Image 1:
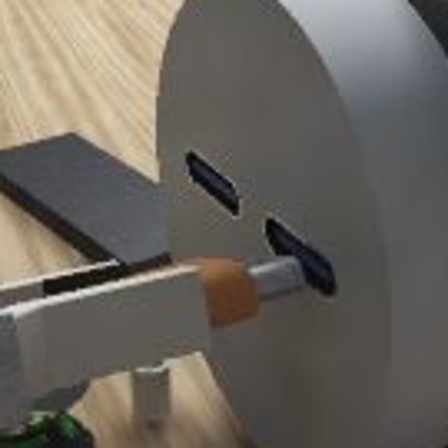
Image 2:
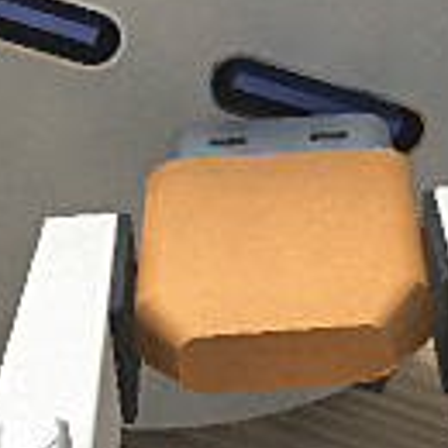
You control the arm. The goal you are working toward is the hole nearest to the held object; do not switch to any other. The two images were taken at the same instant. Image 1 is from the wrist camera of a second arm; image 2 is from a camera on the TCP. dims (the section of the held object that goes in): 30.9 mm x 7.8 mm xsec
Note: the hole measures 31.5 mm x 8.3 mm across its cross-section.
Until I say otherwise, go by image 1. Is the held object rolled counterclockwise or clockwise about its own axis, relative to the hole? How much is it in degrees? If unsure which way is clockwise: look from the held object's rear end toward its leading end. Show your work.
Across its leading end, its midline runs from (271, 254) to (278, 288)
Matched to the hole, that would run from (274, 255) to (275, 286)
So it's rolled about 24° counterclockwise
Answer: Counterclockwise, 24 deg

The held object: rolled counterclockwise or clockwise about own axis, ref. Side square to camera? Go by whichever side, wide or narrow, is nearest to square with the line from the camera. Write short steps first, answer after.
Across its leading end, its midline runs from (271, 254) to (278, 288)
Square to the camera, that would run from (270, 254) to (280, 288)
So it's rolled about 8° clockwise
Answer: Clockwise

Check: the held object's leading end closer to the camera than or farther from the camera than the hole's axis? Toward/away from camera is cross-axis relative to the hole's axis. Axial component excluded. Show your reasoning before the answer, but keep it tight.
Image 1: leading end at (275, 271), hole at (298, 255)
Image 2: leading end at (279, 141), hole at (318, 107)
Let g be the gap along the axis, d the offset away from image 1's camera, and s the offset downward in image 1
s ≈ 2.2 mm
In image 1 it looks 5.8 mm out along the axis: 0.9 g + 0.43 d = 5.8
In image 2 it looks -6.0 mm across the axis (right is positive): -1.0 d + 0.06 s = -6.0
Solving: g = 3.5 mm, d = 6.1 mm
Answer: Farther

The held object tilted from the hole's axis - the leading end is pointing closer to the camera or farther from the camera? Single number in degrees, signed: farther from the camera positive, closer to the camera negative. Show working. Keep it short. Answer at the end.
If it were straight, the held object would be seen about 66° from end-on
It's seen about 68° from end-on
Its rear end leans 68 - 66 = 2° farther from the camera, so its leading end points closer to the camera
Answer: -2
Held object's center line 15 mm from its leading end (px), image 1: (213, 289)
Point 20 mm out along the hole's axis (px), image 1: (214, 274)
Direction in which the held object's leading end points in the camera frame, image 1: [0.92, -0.24, 0.32]
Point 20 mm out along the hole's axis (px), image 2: (328, 180)
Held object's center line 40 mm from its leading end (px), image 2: (284, 325)
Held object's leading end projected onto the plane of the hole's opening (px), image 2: (278, 129)
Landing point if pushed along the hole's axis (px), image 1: (288, 268)
